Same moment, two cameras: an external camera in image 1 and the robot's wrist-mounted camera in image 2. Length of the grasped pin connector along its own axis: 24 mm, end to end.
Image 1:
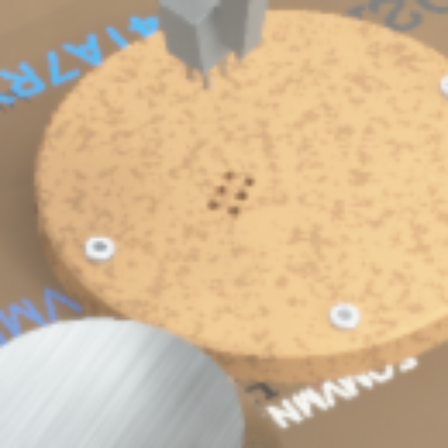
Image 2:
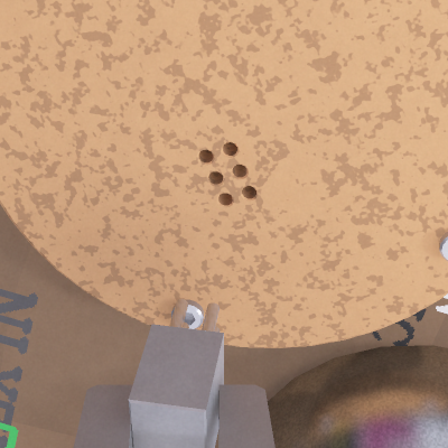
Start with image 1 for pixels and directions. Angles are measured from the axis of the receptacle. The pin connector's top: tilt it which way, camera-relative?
Away from the camera.
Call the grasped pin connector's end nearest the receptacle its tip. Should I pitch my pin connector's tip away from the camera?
No.
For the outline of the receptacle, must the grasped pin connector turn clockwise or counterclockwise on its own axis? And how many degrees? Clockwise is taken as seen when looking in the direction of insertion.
23 degrees counterclockwise
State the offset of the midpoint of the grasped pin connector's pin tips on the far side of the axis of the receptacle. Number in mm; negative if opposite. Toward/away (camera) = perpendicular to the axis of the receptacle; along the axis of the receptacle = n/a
-4.0
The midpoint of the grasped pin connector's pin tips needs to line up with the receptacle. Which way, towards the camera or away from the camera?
away
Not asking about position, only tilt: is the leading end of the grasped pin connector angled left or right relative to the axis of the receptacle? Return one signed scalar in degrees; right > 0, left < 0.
7
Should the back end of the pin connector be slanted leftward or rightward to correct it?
It should be slanted rightward.
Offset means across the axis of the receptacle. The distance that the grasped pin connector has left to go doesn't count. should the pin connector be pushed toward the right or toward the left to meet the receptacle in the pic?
toward the right
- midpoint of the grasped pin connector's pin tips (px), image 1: (215, 68)
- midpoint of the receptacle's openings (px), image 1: (230, 192)
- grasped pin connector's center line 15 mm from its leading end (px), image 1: (207, 19)
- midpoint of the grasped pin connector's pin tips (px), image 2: (198, 328)
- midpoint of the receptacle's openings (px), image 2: (227, 175)
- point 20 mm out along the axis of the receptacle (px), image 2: (214, 230)
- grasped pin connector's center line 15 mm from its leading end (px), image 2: (180, 398)
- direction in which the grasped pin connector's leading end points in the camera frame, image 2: [0.18, -0.59, 0.78]
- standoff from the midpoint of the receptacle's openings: 41.5 mm
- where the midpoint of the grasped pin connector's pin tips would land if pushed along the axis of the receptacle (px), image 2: (228, 198)
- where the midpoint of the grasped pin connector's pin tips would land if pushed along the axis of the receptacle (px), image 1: (215, 204)
